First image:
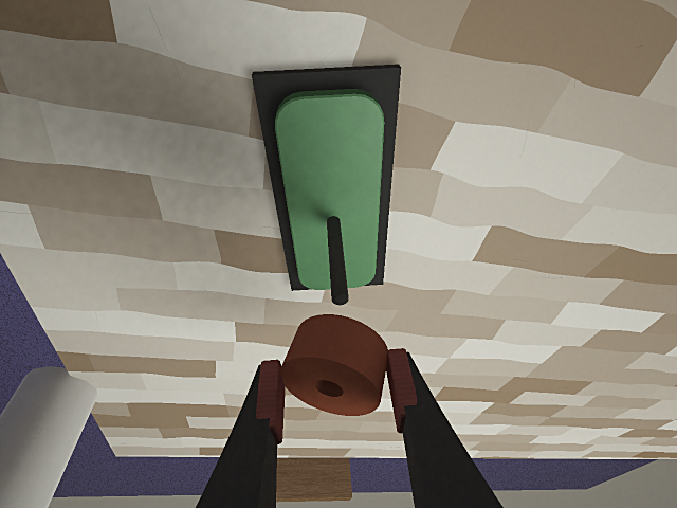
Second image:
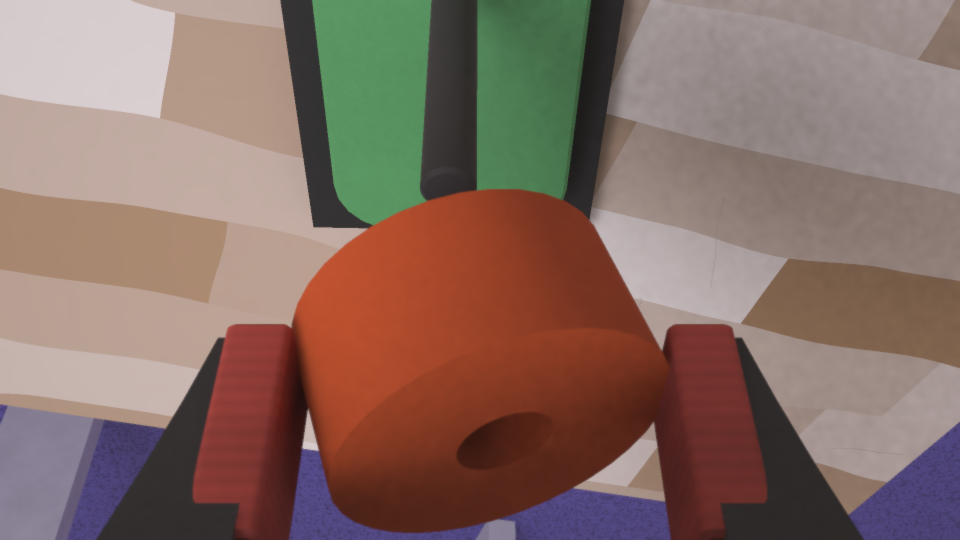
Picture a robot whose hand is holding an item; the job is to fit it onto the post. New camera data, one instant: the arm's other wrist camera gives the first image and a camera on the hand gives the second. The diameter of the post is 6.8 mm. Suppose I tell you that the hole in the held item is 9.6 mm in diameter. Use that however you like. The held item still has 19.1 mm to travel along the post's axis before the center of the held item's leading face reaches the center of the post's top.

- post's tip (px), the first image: (340, 300)
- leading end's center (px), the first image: (341, 345)
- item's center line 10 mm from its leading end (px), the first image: (334, 370)
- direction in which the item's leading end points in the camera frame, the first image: [0.25, -0.63, 0.73]
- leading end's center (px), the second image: (451, 304)
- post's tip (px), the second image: (448, 191)
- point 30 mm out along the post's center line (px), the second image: (441, 402)
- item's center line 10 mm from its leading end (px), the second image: (482, 382)
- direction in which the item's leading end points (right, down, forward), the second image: [-0.31, -0.74, 0.60]
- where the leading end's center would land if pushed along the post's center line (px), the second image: (455, 179)
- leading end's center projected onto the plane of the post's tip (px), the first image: (338, 303)
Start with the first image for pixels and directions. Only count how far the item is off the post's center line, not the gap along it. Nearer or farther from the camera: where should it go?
nearer
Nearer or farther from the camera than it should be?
farther
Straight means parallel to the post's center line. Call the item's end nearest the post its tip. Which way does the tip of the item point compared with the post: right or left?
Right
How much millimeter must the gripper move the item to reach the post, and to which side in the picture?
0.8 mm to the right
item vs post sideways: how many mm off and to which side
0.8 mm, left
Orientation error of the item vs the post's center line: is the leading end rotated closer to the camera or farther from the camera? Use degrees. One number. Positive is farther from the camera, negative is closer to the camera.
3.1
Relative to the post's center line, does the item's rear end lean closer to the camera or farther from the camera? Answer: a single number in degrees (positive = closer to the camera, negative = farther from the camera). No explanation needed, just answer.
3.1
